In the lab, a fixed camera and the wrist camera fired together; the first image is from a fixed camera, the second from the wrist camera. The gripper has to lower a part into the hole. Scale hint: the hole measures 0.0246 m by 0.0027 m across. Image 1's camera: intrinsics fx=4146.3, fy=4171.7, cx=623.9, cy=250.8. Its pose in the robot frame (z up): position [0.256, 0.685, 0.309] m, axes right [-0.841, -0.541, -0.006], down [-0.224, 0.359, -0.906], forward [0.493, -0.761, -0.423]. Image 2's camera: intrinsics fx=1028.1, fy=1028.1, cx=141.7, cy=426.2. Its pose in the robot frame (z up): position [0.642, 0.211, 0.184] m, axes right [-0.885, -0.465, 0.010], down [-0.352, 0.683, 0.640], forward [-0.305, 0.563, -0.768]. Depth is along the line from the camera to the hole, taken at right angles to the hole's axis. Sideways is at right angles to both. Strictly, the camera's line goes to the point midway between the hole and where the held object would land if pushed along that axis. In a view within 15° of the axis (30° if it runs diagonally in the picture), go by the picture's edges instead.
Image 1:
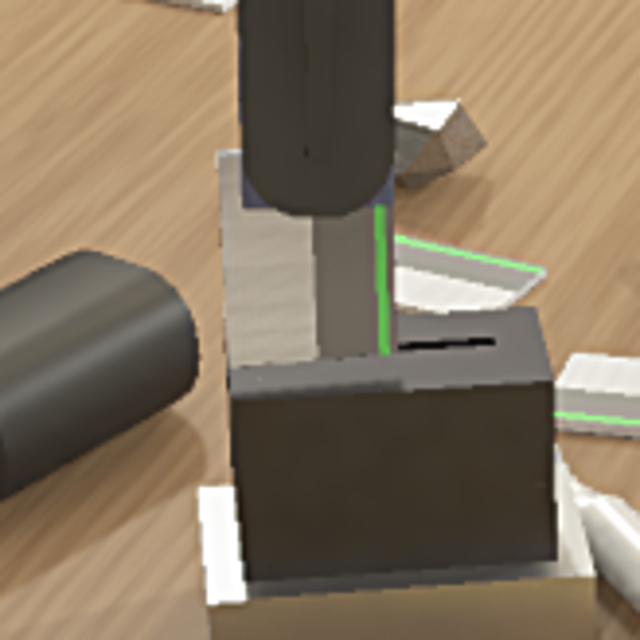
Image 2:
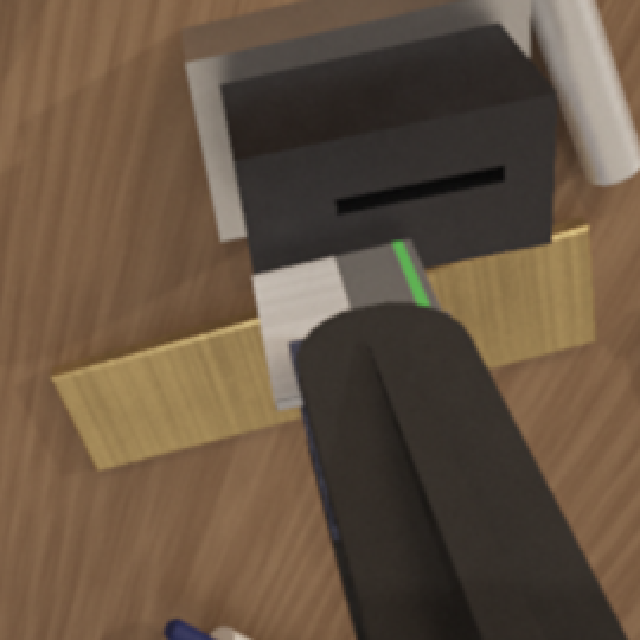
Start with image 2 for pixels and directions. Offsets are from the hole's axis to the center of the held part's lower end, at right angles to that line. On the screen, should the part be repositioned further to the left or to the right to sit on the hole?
It should be repositioned further to the right.

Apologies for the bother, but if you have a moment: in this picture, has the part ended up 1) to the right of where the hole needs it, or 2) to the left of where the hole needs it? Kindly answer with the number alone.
2
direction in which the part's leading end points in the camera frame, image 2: [0.00, -0.61, 0.79]
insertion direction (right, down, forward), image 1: [0.01, 0.91, 0.42]
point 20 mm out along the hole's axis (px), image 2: [452, 260]
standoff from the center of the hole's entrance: 2.9 mm

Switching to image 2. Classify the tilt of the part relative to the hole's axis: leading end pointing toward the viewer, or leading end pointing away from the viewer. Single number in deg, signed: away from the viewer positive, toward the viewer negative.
2

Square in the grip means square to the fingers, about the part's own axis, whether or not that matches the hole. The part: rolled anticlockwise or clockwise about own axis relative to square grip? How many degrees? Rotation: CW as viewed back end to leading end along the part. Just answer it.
anticlockwise, 4°
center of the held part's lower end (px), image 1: [313, 358]
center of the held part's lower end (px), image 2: [331, 263]
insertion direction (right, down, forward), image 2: [-0.01, -0.64, 0.77]
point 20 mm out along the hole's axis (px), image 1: [405, 219]
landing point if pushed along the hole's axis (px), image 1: [313, 376]
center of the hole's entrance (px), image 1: [409, 346]
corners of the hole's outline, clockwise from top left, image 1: [323, 348], [493, 337], [495, 345], [324, 356]

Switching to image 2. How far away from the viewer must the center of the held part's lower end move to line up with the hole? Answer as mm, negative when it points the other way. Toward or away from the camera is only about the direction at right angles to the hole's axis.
-4.2

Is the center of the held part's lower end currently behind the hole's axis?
yes
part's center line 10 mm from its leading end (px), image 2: [341, 297]

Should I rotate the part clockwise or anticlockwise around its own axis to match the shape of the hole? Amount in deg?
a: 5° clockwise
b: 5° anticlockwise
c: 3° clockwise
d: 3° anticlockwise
c

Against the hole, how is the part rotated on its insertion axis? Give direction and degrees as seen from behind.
Anticlockwise 3°
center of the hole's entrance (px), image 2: [419, 190]
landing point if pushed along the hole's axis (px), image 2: [328, 253]
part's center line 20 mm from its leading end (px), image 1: [307, 226]
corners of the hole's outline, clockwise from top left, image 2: [335, 199], [504, 165], [504, 181], [337, 215]

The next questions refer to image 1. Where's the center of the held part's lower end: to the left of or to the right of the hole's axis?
left
